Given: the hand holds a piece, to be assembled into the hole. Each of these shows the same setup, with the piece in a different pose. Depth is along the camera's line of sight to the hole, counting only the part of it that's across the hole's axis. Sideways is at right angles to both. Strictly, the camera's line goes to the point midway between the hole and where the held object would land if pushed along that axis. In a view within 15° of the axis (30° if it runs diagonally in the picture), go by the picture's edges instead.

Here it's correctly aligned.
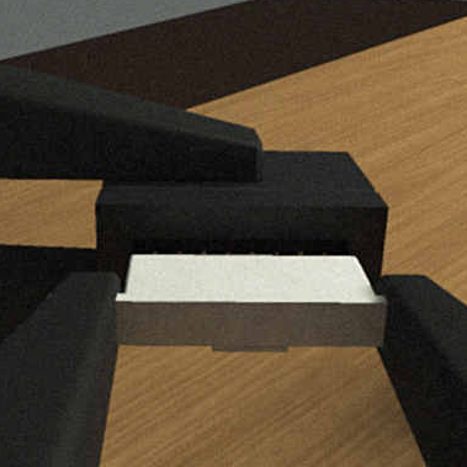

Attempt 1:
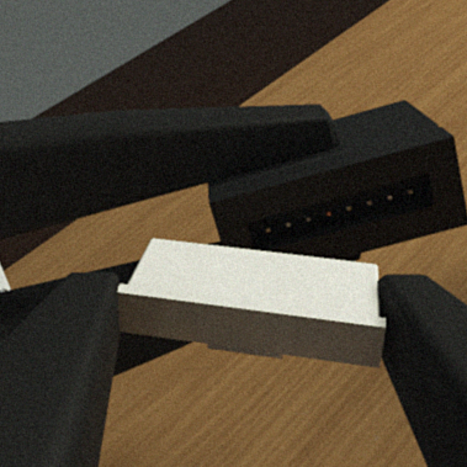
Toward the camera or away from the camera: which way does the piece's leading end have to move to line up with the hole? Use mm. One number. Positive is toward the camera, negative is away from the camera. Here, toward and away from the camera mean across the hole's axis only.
-8.3
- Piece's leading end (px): (260, 267)
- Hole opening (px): (340, 214)

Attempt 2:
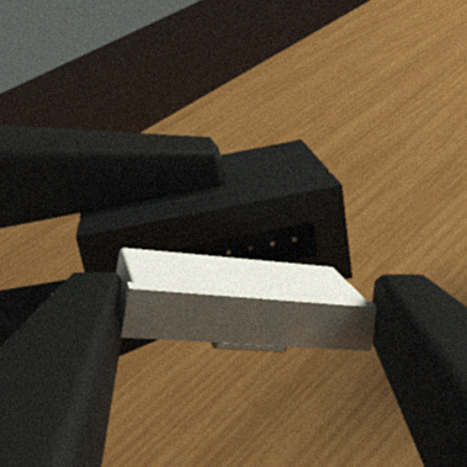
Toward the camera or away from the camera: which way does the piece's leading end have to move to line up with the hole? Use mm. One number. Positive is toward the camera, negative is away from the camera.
-3.6
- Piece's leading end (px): (227, 276)
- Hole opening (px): (218, 258)

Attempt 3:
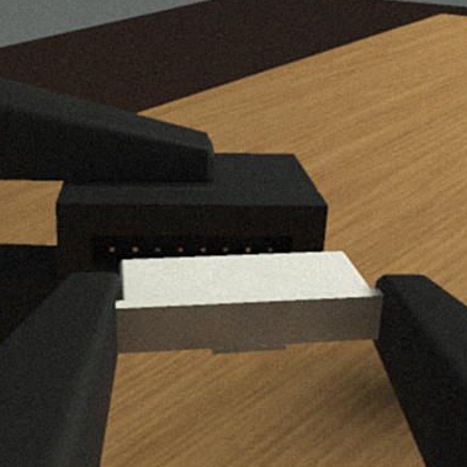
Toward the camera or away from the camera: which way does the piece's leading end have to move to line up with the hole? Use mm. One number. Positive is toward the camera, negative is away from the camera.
-2.1
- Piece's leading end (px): (233, 273)
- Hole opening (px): (192, 253)

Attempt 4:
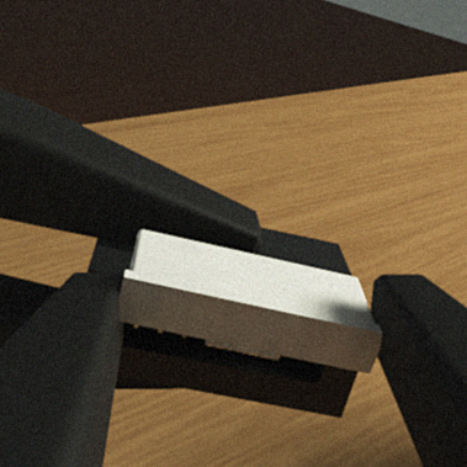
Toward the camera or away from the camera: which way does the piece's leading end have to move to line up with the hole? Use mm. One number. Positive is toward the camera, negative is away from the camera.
-14.4
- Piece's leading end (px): (245, 270)
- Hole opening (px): (220, 347)

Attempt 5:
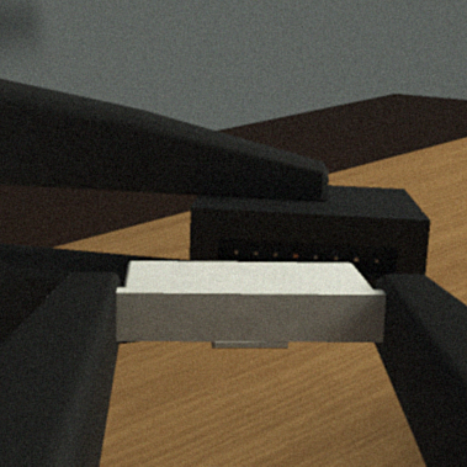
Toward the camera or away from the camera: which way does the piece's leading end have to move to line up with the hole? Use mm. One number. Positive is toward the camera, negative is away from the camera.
-5.5
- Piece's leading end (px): (240, 281)
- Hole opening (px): (305, 258)

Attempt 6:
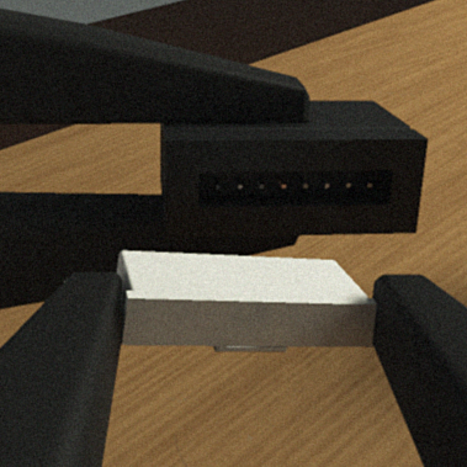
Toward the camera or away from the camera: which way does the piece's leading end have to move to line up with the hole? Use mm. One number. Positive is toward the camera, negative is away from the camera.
0.3
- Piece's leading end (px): (228, 273)
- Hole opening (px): (296, 188)

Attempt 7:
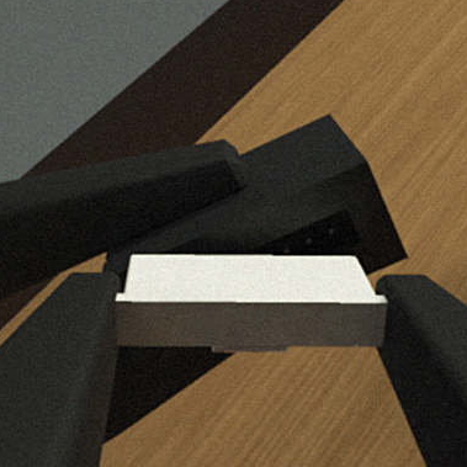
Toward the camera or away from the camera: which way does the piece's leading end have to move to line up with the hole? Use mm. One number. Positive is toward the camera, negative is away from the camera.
-1.9
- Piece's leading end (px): (243, 273)
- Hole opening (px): (253, 269)
